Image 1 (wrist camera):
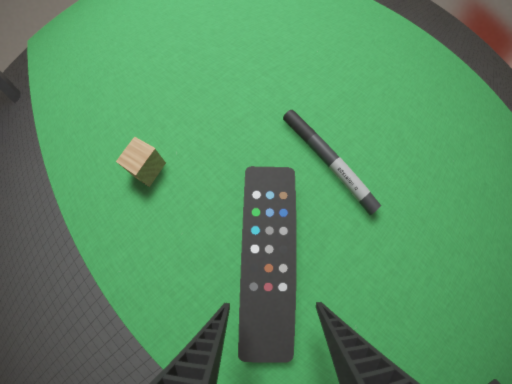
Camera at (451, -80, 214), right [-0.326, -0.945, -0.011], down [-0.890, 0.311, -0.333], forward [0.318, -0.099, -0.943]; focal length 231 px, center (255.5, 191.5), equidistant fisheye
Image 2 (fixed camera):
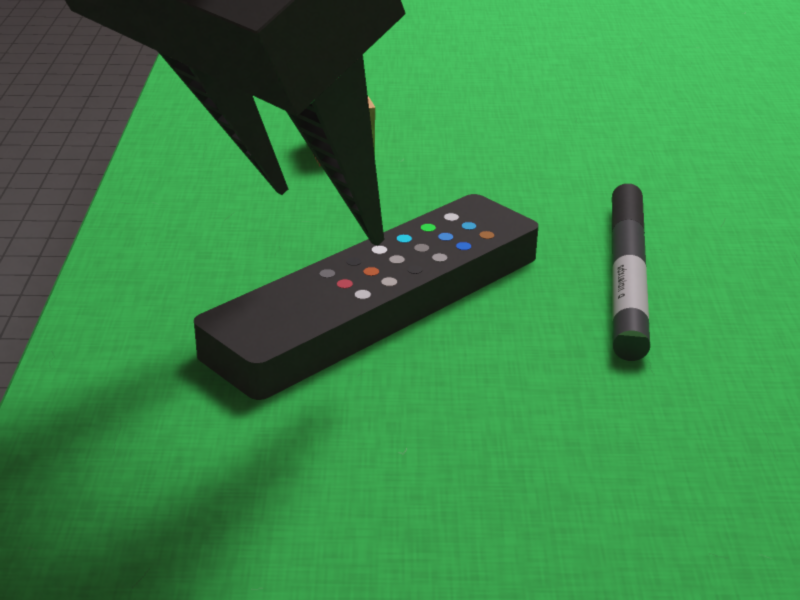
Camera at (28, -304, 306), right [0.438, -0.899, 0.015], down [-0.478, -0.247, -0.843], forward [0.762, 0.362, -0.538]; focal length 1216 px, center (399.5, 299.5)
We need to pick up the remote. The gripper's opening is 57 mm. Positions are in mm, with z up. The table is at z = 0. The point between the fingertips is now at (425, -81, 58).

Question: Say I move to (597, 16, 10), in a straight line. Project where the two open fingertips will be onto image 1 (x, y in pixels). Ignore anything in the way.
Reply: (113, 163) and (155, 161)

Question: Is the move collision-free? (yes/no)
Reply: no

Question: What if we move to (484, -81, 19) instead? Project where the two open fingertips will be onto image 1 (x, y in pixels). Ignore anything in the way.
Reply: (214, 233) and (280, 234)

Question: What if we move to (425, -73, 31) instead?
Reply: (224, 303) and (298, 303)

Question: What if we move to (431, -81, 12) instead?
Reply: (233, 291) and (300, 291)

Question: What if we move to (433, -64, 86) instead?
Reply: (190, 307) and (294, 310)

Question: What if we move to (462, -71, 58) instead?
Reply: (199, 258) and (283, 260)

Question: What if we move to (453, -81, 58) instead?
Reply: (216, 266) and (301, 266)

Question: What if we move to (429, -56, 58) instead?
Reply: (193, 309) and (279, 313)
